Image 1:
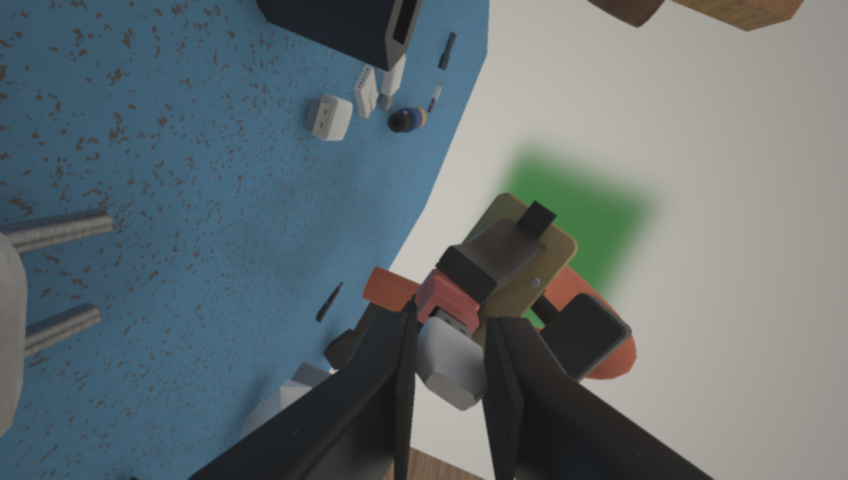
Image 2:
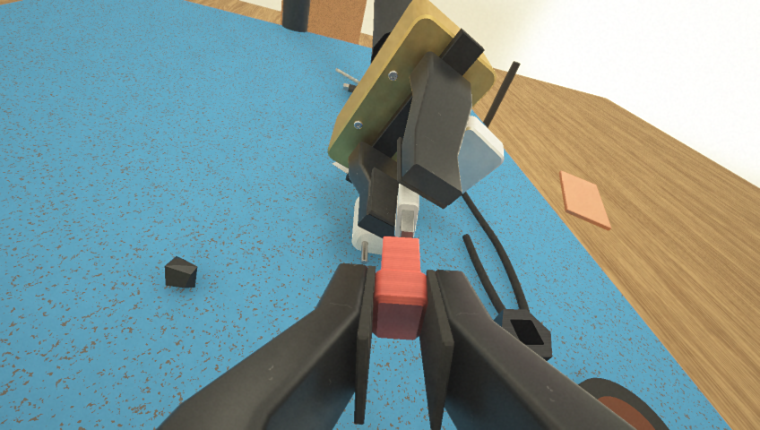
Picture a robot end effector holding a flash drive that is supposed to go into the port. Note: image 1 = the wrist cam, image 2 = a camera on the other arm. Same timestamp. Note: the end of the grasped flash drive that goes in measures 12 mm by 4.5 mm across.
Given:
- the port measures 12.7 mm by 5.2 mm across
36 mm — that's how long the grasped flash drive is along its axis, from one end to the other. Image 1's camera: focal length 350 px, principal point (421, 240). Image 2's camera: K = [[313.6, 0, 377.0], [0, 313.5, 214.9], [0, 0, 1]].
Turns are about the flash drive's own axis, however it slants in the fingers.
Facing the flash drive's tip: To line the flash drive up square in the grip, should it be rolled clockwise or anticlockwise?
clockwise
